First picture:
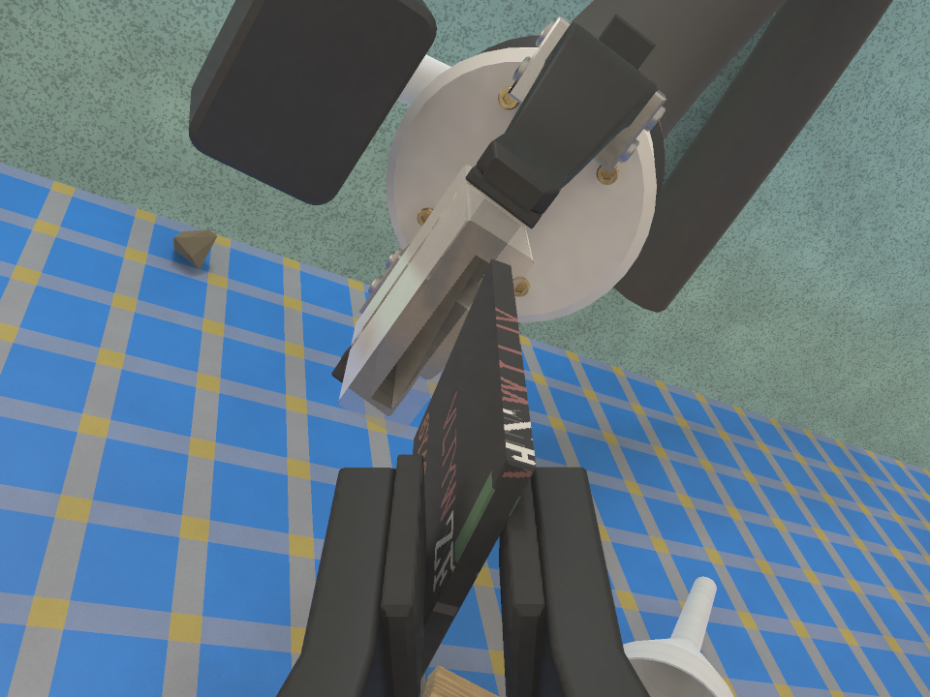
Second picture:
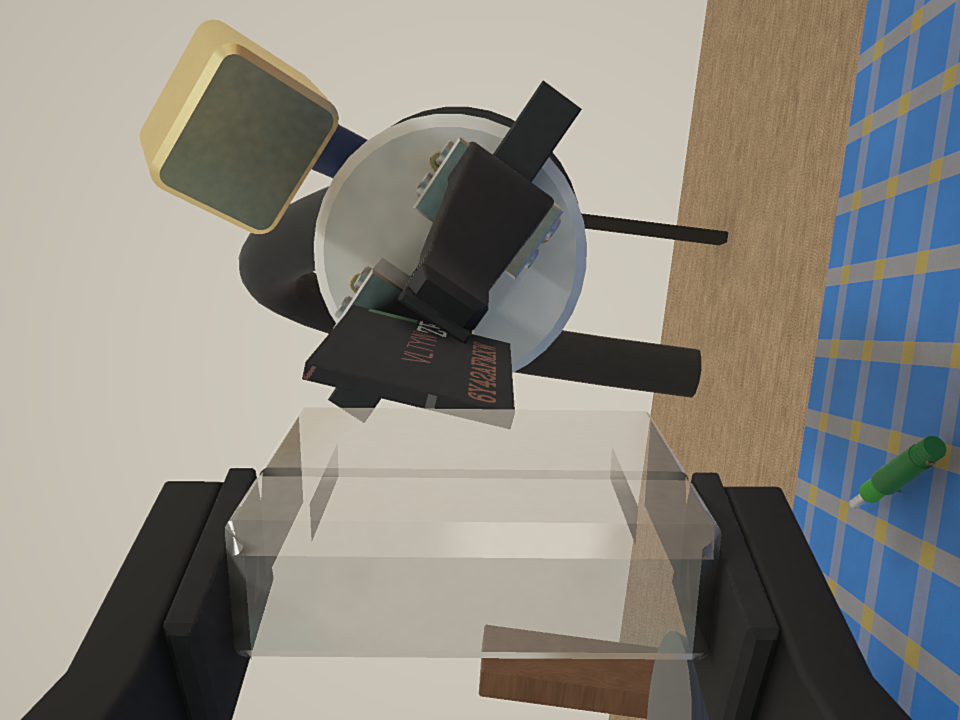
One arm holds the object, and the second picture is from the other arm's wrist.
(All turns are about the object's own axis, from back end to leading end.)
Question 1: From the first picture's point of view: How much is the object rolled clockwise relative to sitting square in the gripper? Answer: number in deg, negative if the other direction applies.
+21
